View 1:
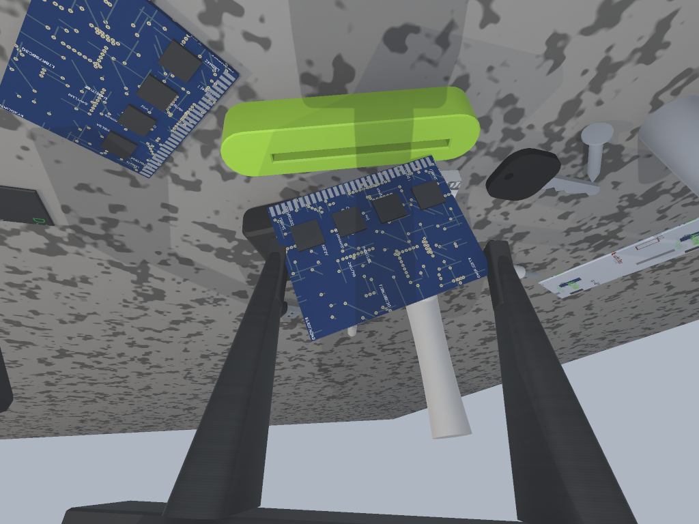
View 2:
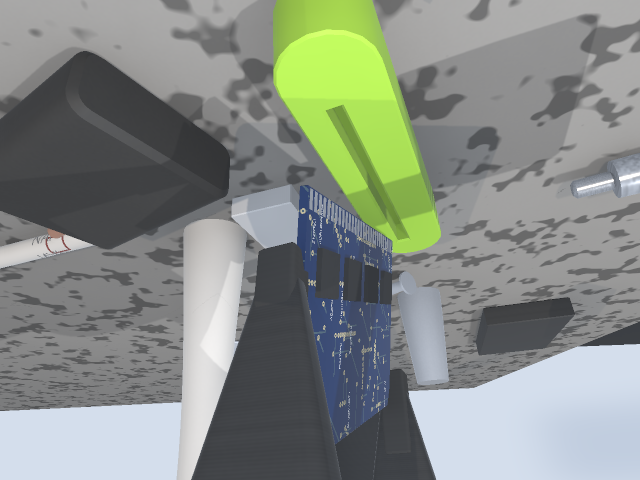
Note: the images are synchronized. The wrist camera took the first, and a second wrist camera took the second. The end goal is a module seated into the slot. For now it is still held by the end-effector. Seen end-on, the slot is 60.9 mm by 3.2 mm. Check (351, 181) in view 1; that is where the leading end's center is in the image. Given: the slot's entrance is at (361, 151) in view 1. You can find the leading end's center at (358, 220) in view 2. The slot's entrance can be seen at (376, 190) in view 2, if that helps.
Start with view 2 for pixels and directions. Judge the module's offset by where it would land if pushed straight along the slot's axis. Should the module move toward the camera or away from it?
away
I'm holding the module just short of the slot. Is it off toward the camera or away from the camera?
It's off toward the camera.
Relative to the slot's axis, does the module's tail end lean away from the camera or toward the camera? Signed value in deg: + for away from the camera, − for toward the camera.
17
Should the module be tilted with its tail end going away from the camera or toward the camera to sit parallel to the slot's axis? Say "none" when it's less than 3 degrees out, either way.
Toward
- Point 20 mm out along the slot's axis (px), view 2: (387, 265)
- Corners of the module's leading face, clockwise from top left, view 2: (302, 186), (310, 186), (391, 239), (386, 239)
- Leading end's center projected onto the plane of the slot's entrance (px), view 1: (348, 161)
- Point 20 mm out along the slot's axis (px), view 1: (369, 195)
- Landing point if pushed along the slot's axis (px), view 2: (354, 185)
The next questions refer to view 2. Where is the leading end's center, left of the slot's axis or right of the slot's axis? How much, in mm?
5 mm left
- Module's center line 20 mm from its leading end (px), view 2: (355, 308)
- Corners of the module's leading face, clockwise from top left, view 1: (269, 206), (429, 155), (428, 158), (270, 208)
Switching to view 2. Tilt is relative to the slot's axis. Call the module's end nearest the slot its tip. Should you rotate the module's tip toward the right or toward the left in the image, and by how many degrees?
Toward the left, 8°
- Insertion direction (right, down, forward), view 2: [-0.06, -0.89, 0.45]
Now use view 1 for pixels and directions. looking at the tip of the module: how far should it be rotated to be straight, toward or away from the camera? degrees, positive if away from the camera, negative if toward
+14°
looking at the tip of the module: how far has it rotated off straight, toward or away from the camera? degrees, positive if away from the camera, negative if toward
-14°
